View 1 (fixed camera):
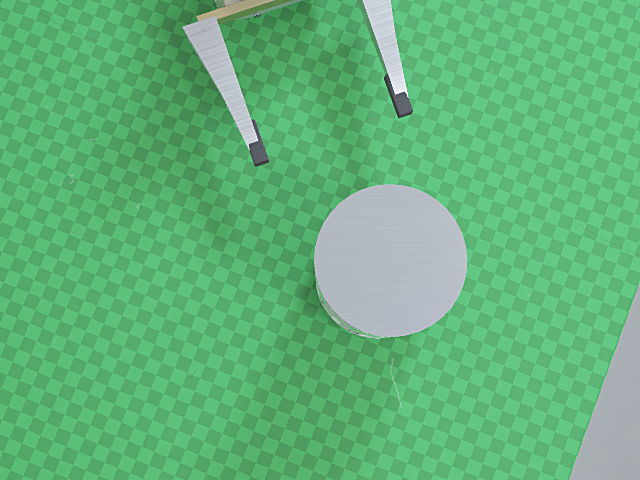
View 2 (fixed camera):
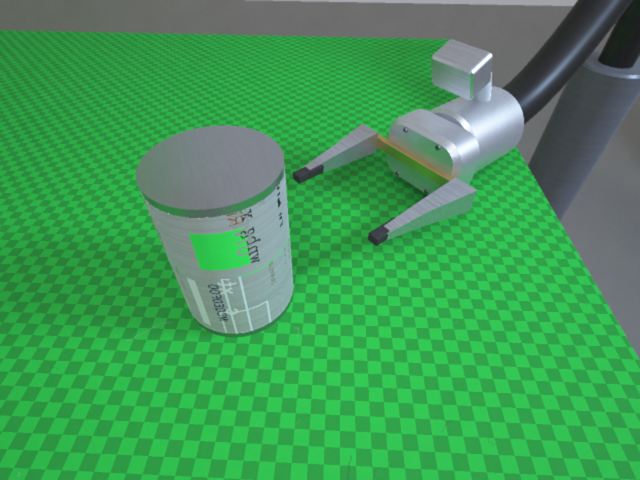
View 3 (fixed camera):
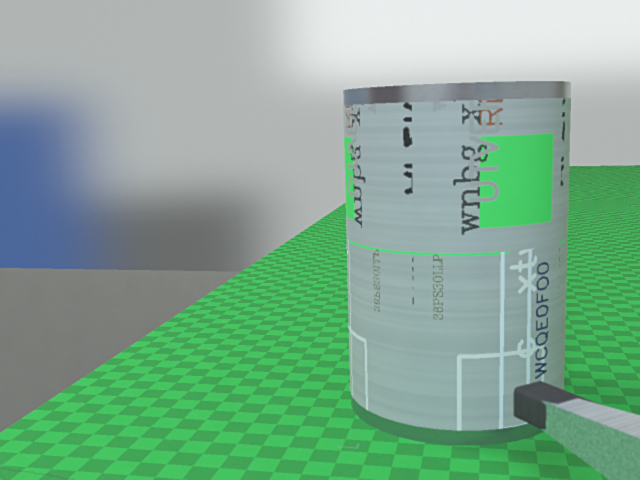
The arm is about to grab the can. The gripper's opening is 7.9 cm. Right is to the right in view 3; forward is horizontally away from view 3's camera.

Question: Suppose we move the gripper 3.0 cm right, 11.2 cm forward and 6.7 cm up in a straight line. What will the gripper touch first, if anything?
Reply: The can
